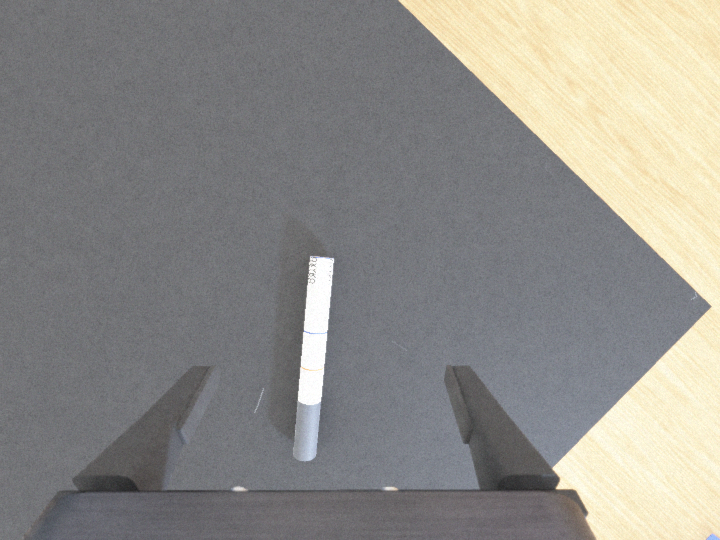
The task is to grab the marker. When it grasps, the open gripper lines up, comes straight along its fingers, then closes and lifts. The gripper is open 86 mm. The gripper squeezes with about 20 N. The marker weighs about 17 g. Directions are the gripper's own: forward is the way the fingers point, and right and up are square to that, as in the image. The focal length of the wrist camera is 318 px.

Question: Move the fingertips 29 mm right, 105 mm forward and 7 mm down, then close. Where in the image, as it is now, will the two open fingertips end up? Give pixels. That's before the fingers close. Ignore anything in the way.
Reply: [322, 262] and [448, 262]

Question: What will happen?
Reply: A finger hits the marker on the way in.

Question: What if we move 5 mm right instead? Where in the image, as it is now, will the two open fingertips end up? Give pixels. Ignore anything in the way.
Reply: [232, 372] and [458, 372]

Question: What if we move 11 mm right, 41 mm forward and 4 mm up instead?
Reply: [271, 301] and [447, 301]

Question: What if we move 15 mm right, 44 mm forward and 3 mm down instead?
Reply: [284, 311] and [453, 311]

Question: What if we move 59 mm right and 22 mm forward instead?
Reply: [371, 334] and [565, 334]

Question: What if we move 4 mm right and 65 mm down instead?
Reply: [254, 471] and [435, 470]

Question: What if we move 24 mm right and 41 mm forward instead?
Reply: [298, 308] and [472, 308]

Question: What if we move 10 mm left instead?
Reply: [192, 372] and [418, 372]

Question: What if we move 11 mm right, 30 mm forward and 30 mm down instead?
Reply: [275, 371] and [444, 371]
